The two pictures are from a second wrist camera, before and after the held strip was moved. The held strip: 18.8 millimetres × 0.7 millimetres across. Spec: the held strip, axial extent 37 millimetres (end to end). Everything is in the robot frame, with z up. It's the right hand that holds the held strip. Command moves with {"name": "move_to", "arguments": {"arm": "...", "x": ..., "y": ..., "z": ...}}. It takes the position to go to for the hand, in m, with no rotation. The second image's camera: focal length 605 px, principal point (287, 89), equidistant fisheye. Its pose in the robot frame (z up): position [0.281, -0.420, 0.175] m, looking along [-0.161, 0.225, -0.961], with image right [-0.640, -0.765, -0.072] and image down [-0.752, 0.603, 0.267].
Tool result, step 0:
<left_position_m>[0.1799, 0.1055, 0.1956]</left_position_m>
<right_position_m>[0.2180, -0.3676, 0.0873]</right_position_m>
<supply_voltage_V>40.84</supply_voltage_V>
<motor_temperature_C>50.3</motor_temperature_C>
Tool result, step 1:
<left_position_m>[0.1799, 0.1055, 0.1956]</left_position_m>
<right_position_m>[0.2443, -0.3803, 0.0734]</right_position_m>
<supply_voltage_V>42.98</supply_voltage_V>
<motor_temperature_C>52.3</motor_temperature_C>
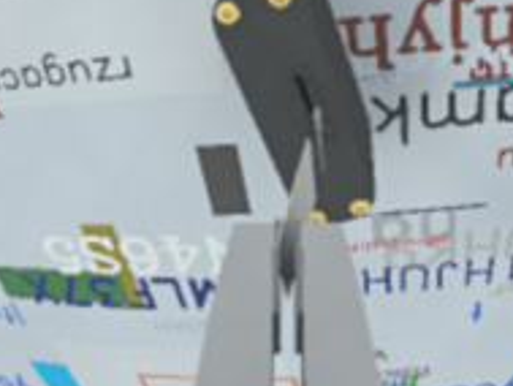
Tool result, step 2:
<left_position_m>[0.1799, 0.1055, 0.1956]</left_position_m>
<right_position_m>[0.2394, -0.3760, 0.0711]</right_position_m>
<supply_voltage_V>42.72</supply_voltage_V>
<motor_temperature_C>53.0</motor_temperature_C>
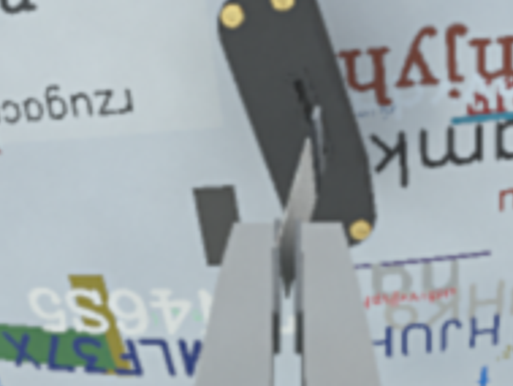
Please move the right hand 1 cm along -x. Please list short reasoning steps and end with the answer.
Now at [0.2394, -0.3760, 0.0711]
Move by [-0.0100, 0.0000, 0.0000]
x: 0.2394 - 0.0100 = 0.2294
y: -0.3760 + 0.0000 = -0.3760
z: 0.0711 + 0.0000 = 0.0711
=> {"name": "move_to", "arguments": {"arm": "right", "x": 0.2294, "y": -0.3760, "z": 0.0711}}
